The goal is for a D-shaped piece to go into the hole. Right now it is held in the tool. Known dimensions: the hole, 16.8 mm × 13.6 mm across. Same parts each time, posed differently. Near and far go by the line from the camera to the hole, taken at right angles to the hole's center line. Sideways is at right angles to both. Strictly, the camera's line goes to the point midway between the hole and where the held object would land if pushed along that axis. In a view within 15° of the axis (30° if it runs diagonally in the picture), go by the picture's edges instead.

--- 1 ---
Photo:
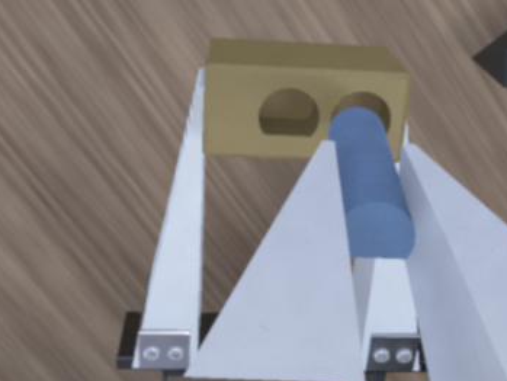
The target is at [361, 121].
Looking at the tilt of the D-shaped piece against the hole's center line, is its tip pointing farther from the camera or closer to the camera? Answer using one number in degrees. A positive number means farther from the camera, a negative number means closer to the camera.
3
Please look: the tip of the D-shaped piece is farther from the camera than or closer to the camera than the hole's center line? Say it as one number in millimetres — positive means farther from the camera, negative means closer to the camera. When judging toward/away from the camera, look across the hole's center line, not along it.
-2

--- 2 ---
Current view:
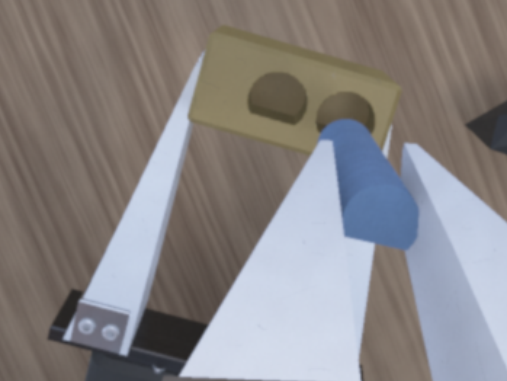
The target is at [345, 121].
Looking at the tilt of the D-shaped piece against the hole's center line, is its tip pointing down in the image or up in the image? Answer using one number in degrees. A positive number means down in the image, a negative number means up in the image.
-1
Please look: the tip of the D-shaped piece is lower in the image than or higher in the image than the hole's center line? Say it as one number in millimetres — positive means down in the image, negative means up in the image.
4

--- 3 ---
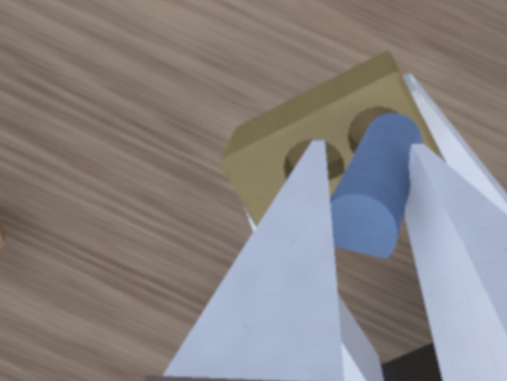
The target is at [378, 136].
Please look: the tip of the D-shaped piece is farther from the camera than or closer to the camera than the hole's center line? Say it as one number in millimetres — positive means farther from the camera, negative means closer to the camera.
-1

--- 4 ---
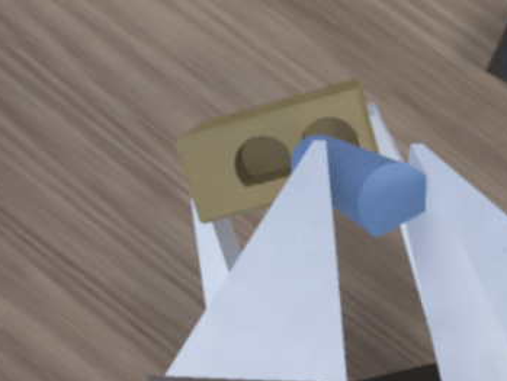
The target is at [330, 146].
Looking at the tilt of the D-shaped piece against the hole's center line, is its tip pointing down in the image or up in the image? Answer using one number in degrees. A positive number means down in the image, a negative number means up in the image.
4
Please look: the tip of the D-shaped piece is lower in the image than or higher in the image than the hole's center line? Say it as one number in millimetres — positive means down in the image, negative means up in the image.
1

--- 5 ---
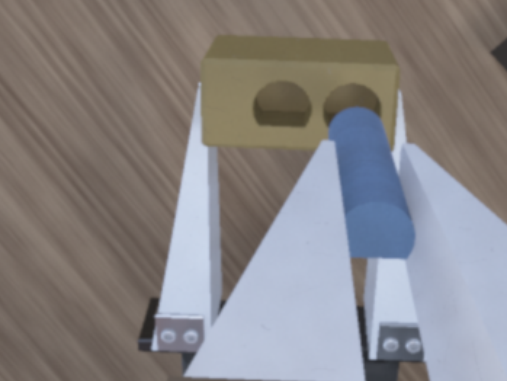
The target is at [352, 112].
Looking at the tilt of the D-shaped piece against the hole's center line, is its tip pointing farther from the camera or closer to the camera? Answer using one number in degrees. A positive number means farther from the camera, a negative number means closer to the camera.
0
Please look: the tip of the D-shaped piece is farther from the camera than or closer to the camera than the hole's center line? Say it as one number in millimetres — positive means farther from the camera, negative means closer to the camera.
0

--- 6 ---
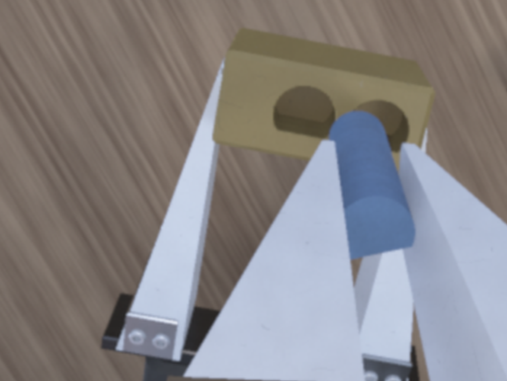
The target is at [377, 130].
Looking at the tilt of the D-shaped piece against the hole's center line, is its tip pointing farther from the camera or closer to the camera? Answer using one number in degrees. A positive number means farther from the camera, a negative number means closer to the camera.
1

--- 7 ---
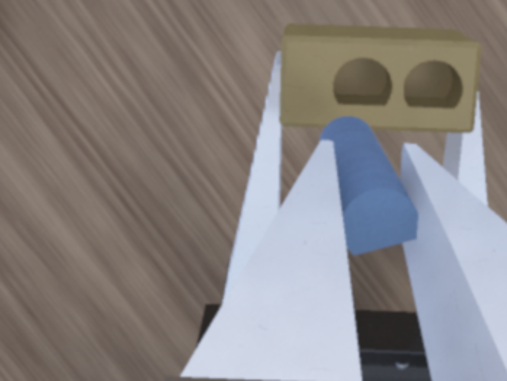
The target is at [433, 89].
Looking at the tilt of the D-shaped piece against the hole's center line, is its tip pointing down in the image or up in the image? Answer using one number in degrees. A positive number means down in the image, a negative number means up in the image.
0
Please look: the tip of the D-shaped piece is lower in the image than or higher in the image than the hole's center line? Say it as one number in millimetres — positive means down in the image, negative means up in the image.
11

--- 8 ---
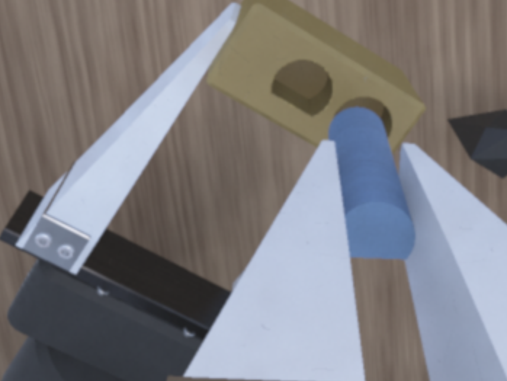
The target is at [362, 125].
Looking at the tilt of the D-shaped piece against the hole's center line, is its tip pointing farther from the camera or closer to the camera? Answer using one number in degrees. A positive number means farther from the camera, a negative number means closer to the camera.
4
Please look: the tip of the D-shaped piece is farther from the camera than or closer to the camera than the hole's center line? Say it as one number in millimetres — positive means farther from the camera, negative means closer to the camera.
-4
